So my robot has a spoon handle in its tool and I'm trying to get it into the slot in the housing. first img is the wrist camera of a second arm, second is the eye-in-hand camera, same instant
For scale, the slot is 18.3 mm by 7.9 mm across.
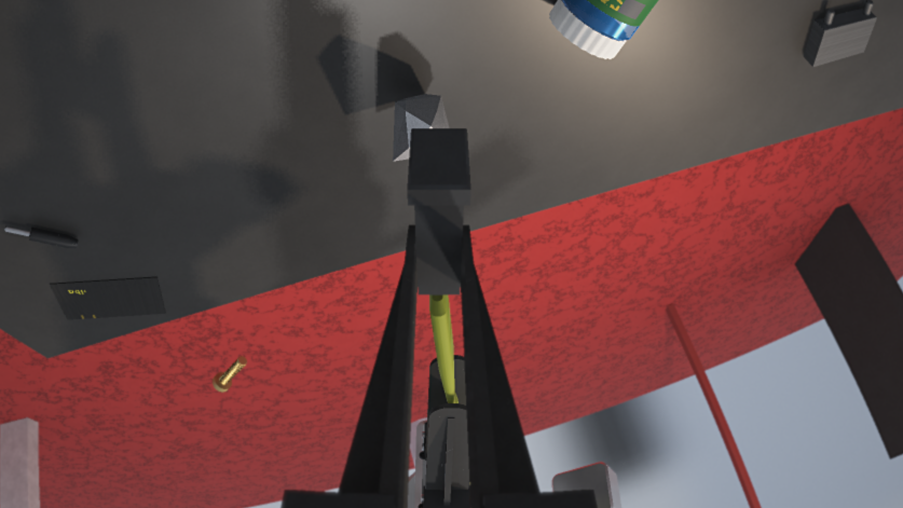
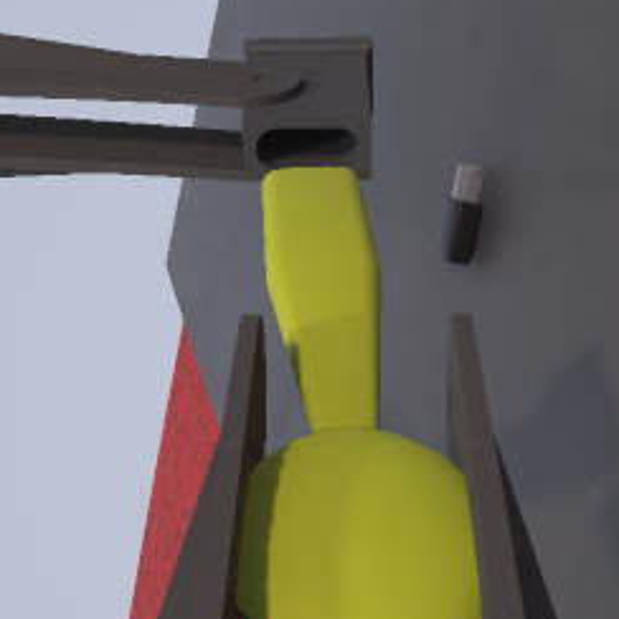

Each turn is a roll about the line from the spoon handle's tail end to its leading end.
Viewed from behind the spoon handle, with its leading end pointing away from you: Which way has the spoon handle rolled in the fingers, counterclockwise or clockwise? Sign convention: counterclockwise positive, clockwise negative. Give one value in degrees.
0.2
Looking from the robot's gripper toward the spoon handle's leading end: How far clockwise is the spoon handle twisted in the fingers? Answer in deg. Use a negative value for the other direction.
-0.2
